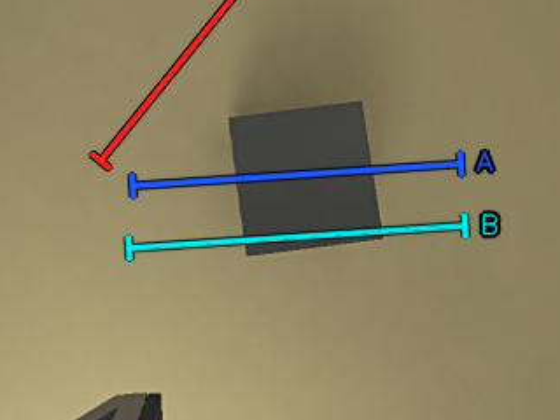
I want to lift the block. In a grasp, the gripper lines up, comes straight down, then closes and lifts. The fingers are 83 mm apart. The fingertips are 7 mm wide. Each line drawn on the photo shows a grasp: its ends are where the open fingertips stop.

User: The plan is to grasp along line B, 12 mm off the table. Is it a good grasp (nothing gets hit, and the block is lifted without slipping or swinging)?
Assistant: Yes.
